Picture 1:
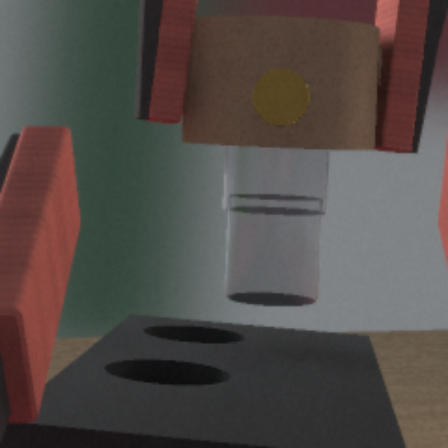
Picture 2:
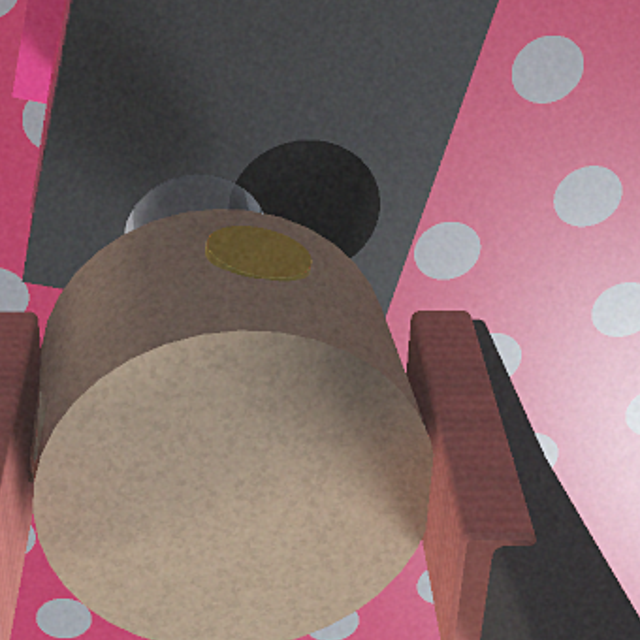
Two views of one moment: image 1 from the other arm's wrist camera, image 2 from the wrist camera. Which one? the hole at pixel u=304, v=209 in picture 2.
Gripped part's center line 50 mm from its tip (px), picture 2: x=227, y=444
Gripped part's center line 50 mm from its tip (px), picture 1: x=280, y=72
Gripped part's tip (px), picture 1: x=271, y=299
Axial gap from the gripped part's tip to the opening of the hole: 0.0087 m
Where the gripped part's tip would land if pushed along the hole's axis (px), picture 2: x=194, y=209

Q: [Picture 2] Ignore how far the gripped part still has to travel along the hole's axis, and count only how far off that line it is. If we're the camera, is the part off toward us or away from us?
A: toward us

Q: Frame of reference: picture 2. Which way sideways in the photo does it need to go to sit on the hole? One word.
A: right

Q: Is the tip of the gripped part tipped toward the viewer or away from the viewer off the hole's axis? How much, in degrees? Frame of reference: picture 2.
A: Away, 1°
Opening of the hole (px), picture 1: x=194, y=334
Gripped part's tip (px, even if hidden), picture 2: x=195, y=237
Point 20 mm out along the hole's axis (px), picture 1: x=201, y=242
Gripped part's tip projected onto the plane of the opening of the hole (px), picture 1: x=268, y=338
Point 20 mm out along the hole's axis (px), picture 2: x=318, y=278

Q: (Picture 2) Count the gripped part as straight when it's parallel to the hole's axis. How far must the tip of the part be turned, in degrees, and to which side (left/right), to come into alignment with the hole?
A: 2 degrees, right
